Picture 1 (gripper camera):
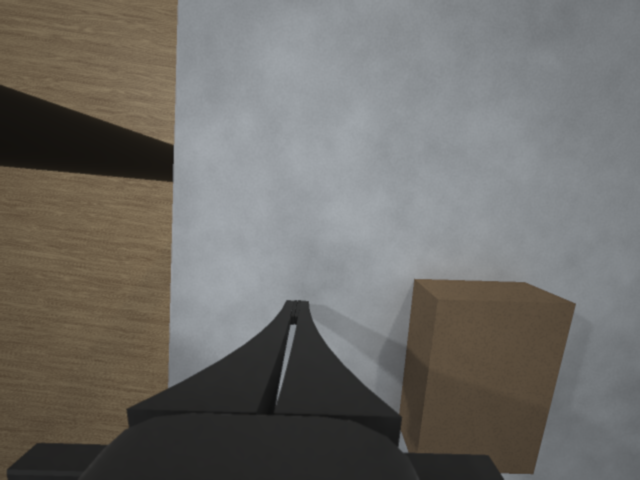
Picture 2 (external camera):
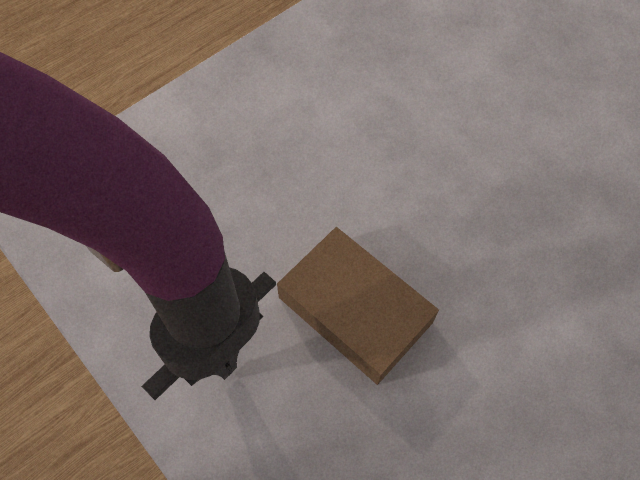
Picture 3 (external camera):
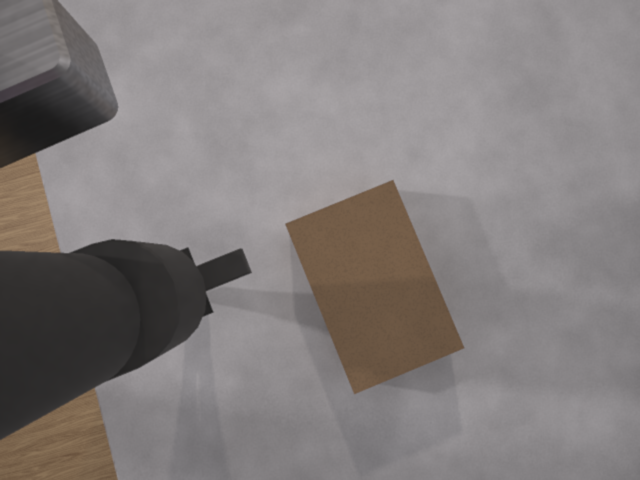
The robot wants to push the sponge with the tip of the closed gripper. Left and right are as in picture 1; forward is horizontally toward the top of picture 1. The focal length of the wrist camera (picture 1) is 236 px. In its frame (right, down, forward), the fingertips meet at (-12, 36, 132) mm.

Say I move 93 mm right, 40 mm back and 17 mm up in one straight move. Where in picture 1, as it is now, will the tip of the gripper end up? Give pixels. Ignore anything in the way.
(473, 391)

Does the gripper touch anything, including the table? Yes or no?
Yes
